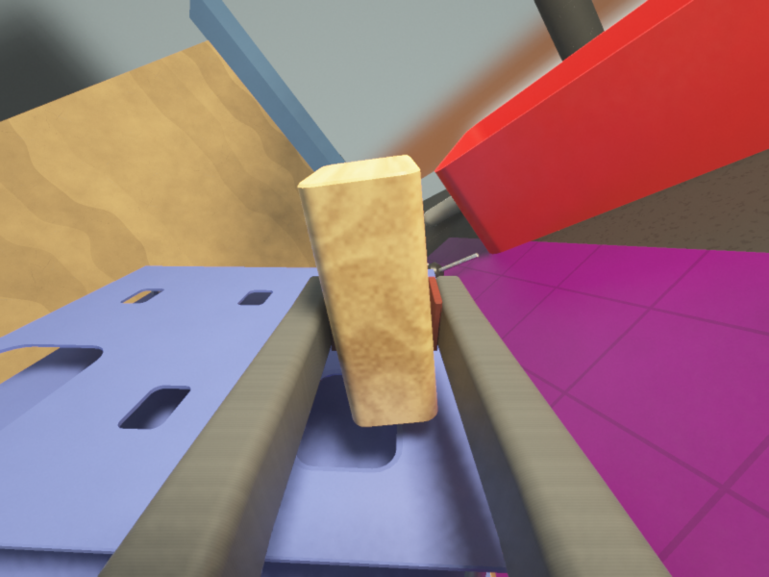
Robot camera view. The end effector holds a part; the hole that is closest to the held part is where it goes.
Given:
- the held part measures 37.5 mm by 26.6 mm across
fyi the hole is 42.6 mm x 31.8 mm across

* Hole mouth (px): [352, 411]
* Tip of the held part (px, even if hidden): [393, 381]
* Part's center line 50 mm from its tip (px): [373, 246]
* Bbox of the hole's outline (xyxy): [289, 371, 397, 467]
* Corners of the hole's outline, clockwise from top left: [321, 371], [397, 373], [396, 467], [289, 463]
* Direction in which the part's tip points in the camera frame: [0.13, 0.89, 0.45]
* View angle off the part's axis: 48°
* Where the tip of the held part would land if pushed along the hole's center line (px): [393, 405]
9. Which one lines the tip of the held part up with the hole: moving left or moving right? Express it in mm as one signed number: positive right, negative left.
-14.9
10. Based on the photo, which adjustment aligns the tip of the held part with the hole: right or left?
Left
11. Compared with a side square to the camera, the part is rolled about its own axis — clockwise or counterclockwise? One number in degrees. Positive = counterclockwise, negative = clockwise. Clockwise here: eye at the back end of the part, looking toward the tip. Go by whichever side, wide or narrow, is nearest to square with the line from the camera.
-4
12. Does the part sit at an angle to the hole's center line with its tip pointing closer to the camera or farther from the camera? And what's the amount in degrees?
Farther, 2°
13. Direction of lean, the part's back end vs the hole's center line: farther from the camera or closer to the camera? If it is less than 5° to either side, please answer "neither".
neither
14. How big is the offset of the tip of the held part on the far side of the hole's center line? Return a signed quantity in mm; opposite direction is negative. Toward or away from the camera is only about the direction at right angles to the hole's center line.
2.2
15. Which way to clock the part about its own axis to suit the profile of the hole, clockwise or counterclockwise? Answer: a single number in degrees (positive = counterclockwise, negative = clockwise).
-2
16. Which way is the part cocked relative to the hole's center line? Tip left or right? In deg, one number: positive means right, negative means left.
7
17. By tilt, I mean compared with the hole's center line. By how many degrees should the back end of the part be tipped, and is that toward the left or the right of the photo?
7°, toward the right.
